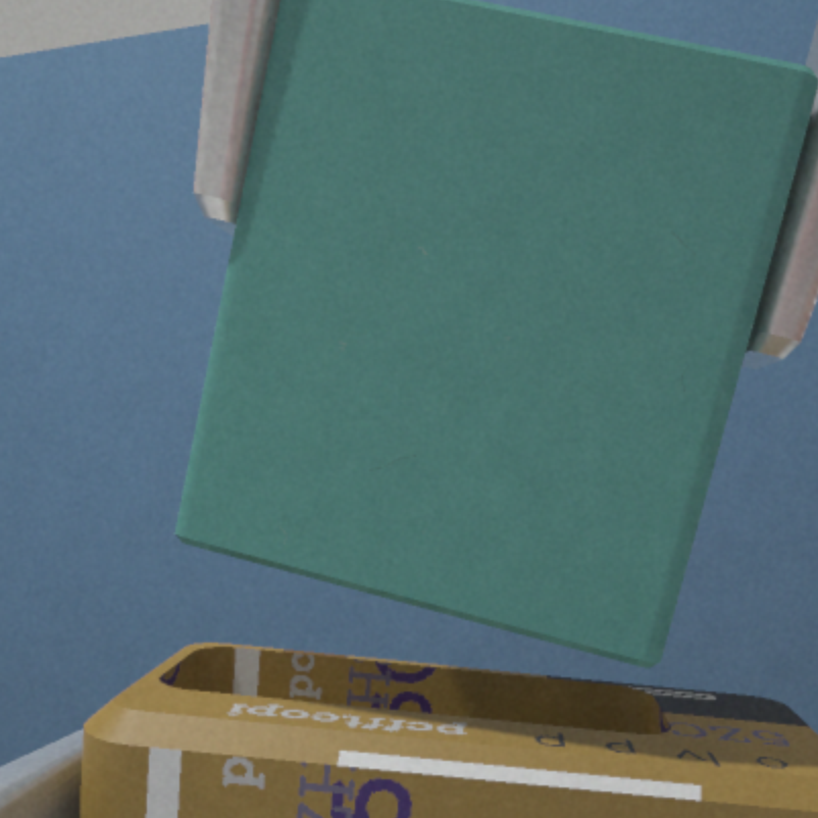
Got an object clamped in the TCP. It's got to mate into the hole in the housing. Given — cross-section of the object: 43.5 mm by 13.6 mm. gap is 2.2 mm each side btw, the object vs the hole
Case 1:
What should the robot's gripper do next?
Swing the object's rear end 8° left, pivoting on its leading end. Turn it 9° counterclockwise, as seen from its rear end. Shift the object 7 mm away from the camera. Then push it straight in.
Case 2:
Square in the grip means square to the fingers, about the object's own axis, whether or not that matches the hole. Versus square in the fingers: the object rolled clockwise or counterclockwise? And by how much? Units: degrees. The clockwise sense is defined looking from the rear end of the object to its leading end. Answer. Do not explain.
clockwise, 6°
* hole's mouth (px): (420, 687)
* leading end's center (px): (423, 595)
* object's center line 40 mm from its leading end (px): (530, 143)
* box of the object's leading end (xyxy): [176, 533, 650, 669]
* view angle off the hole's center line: 75°
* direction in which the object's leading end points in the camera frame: [-0.24, 0.96, 0.15]
